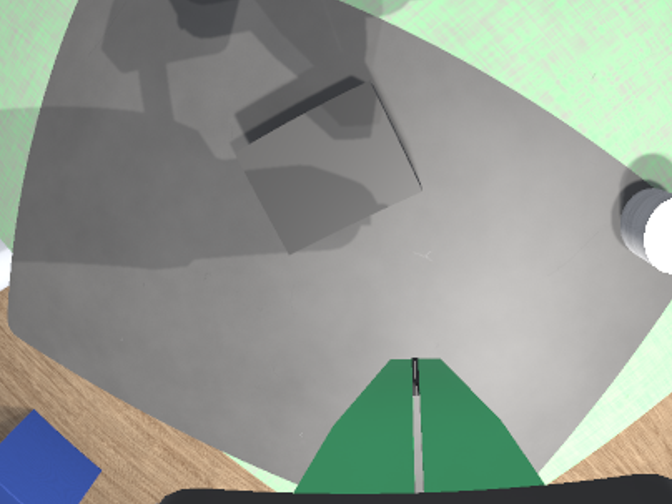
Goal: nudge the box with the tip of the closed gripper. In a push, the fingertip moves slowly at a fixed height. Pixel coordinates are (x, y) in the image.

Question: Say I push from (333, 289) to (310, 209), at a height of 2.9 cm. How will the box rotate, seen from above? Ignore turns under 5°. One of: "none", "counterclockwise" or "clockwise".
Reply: clockwise
